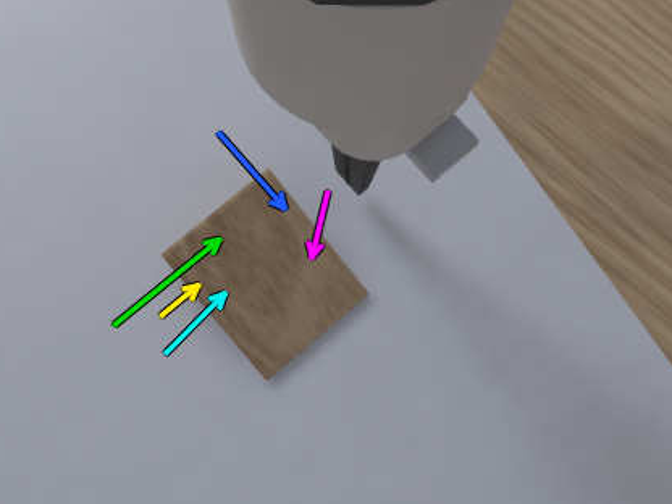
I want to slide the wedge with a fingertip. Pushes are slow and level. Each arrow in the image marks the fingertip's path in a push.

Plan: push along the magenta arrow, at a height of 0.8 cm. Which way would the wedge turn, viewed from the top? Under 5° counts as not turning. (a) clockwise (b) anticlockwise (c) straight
a
